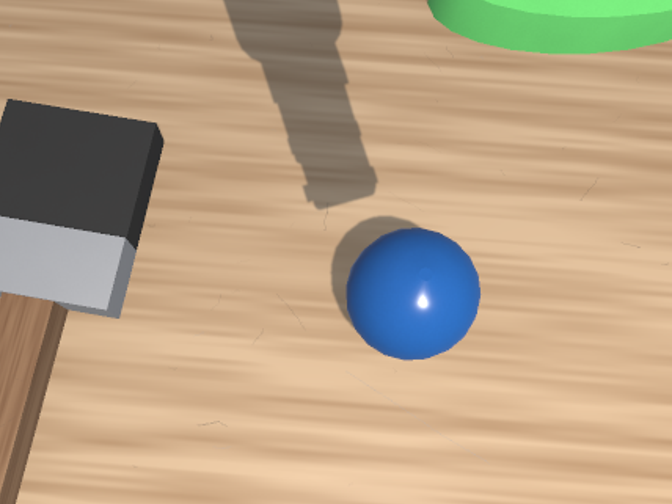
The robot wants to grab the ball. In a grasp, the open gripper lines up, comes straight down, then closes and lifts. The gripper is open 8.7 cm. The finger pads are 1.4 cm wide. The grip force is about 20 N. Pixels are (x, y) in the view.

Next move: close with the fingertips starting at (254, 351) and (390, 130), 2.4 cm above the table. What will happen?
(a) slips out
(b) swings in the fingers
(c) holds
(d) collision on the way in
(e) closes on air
e
